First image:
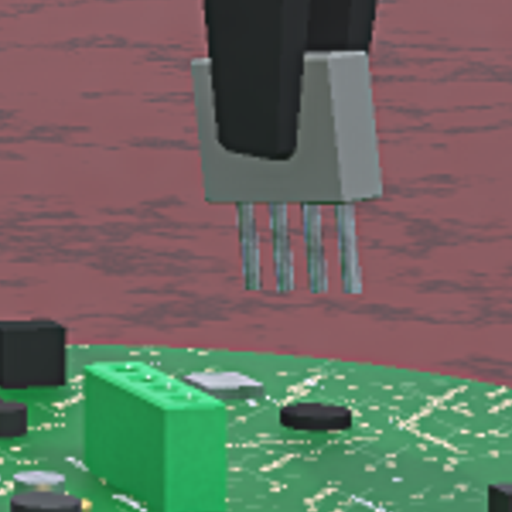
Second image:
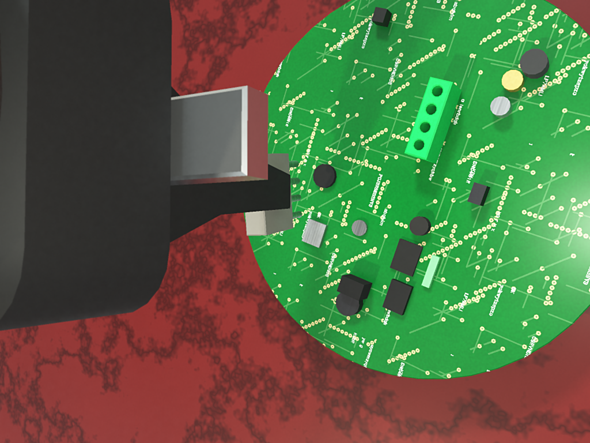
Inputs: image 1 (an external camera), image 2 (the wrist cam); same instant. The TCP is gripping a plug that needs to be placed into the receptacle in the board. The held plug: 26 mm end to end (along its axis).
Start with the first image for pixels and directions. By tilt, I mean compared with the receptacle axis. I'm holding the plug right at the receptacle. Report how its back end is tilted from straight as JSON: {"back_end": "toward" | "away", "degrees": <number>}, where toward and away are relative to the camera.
{"back_end": "away", "degrees": 4}

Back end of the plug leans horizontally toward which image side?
Left

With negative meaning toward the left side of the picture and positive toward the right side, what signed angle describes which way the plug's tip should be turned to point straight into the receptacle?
-6°

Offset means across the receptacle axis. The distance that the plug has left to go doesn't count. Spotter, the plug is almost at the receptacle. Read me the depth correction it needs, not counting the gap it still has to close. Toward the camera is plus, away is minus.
+40.3 mm

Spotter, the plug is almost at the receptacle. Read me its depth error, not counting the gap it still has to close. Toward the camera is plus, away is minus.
-40.3 mm

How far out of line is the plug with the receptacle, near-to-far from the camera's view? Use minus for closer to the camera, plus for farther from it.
+40.3 mm

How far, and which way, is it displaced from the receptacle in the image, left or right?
15.6 mm right

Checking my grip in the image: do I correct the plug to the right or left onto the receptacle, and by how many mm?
Left, 15.6 mm
